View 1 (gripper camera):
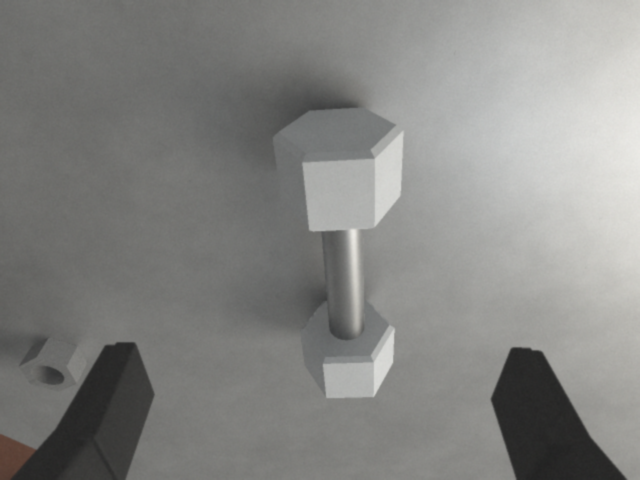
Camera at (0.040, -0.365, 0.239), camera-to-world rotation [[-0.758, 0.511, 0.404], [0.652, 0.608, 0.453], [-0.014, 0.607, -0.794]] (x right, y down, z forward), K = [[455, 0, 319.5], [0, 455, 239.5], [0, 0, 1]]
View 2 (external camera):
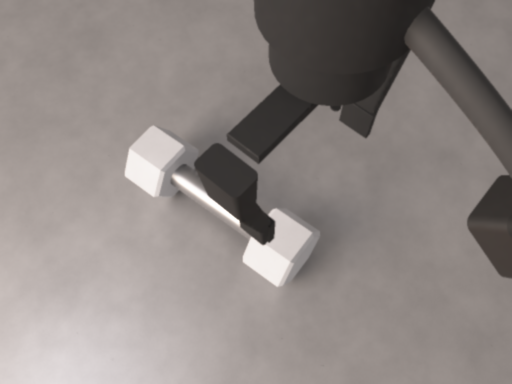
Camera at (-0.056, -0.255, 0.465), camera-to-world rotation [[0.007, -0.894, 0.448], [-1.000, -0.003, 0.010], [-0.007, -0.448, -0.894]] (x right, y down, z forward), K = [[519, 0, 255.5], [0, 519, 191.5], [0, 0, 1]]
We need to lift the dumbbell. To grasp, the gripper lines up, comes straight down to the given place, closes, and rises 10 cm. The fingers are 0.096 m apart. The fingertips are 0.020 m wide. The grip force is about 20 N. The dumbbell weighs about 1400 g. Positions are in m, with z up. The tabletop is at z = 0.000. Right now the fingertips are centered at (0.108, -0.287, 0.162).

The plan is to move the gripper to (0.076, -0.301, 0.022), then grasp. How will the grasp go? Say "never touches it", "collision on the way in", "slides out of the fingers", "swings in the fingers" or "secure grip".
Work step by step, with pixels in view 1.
Open fingertips: (257, 83) and (459, 84)
Their height above the table: 0.022 m
Way in: clear.
Between the pads: nothing. They close 0.008 m to the side of it.
Answer: never touches it

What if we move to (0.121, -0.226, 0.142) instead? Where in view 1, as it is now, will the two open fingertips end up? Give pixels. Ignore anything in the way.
(275, 414) and (528, 417)

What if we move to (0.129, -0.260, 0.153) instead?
(184, 408) and (472, 412)

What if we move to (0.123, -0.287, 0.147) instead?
(134, 346) and (441, 350)

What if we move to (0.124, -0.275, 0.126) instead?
(179, 318) and (445, 321)

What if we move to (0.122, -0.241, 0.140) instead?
(245, 392) and (505, 396)

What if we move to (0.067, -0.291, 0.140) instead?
(251, 231) and (608, 235)

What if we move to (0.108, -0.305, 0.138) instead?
(123, 272) and (446, 276)

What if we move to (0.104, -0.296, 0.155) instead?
(135, 322) and (487, 327)
